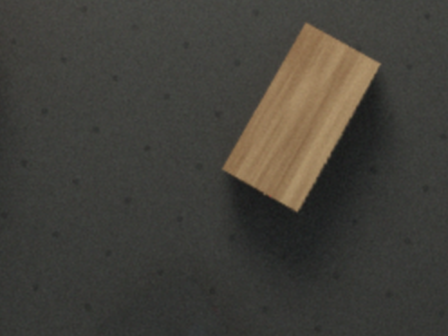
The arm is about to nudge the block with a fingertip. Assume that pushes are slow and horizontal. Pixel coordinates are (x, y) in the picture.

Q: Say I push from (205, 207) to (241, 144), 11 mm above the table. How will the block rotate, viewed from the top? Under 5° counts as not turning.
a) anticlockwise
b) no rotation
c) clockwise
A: c
